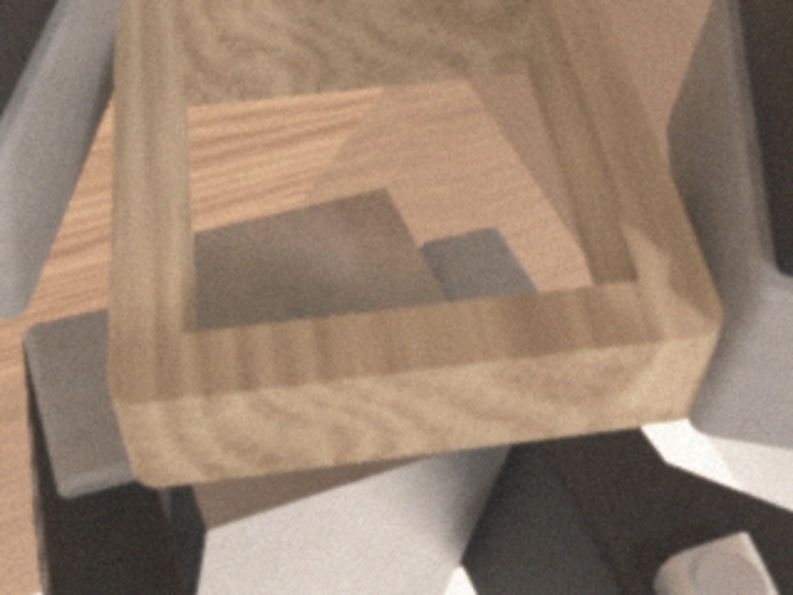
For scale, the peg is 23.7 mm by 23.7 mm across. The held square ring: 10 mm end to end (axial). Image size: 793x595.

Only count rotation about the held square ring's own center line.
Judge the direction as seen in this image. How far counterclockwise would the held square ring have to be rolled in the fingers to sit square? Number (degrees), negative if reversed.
-15

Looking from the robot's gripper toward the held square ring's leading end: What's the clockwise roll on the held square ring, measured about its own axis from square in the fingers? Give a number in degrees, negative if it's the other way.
-15

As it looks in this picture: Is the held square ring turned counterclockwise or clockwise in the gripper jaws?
counterclockwise
